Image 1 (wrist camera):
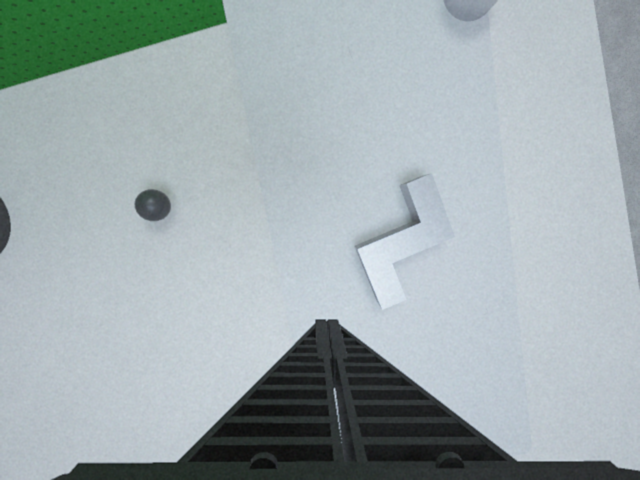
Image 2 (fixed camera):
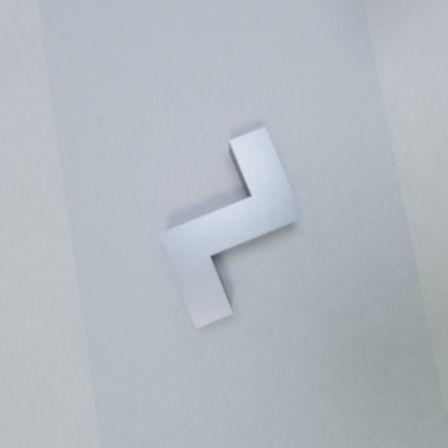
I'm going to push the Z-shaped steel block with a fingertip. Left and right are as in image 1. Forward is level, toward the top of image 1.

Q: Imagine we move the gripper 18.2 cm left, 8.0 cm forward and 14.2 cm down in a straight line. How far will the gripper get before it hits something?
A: All the way
